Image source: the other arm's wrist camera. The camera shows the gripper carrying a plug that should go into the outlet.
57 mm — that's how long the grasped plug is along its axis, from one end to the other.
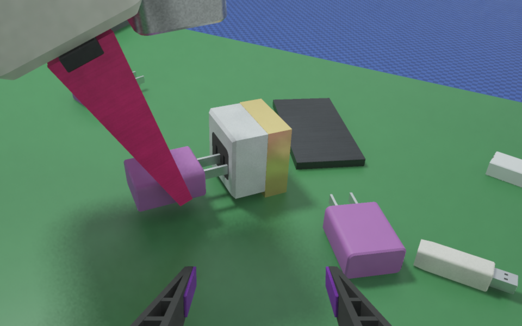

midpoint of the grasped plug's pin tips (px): [224, 163]
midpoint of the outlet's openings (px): [220, 155]
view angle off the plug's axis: 73°

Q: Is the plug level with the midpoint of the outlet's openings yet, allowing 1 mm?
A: yes
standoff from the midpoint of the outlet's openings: 0.3 mm
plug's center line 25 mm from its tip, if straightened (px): [184, 172]
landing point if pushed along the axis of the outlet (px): [224, 163]

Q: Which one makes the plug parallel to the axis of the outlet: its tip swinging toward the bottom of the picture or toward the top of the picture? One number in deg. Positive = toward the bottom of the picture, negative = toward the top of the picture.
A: +1

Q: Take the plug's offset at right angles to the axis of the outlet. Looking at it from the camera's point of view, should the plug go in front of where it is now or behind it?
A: behind
